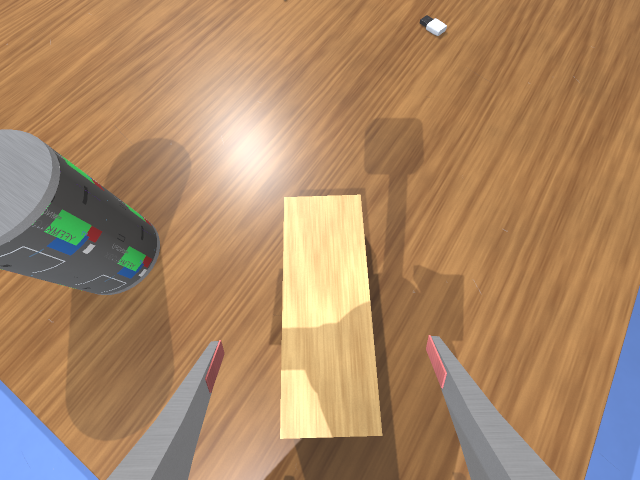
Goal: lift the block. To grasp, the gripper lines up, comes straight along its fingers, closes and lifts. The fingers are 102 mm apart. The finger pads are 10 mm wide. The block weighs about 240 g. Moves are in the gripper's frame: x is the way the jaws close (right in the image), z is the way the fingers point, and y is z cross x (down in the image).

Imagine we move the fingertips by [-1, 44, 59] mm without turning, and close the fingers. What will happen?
It's held firmly, and lifts cleanly.

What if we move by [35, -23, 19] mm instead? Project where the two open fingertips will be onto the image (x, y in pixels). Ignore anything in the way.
[291, 285] and [489, 280]

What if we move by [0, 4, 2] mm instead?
[224, 349] and [423, 345]
